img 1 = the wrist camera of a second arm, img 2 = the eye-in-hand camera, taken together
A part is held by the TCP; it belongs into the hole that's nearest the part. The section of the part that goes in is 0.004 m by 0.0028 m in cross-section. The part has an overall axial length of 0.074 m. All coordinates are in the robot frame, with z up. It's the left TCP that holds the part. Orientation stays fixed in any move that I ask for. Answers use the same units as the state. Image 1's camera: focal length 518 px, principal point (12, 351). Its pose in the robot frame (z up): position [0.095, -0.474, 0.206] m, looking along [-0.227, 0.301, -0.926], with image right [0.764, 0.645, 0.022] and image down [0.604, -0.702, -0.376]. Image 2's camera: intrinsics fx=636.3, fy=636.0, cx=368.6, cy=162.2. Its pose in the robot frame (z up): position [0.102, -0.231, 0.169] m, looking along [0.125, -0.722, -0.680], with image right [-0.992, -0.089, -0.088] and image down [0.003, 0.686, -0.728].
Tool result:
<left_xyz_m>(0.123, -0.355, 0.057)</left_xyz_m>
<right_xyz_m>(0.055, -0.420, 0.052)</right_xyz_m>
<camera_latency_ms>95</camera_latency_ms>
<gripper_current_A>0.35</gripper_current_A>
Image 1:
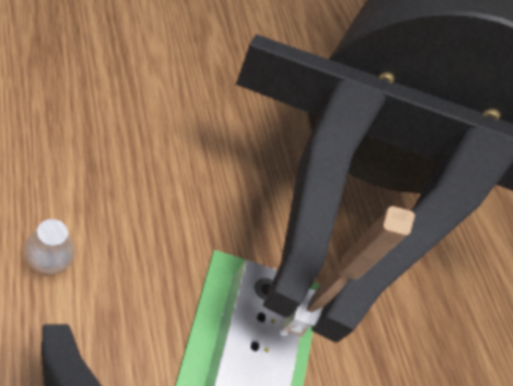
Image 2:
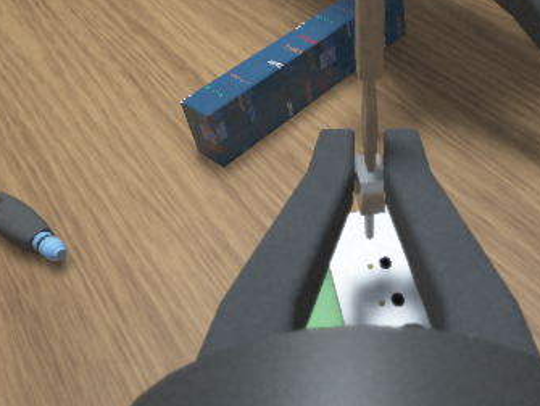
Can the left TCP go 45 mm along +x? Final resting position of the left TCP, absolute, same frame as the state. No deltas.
(0.168, -0.355, 0.057)
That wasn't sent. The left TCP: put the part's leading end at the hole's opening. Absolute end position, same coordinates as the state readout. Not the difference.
(0.120, -0.357, 0.042)
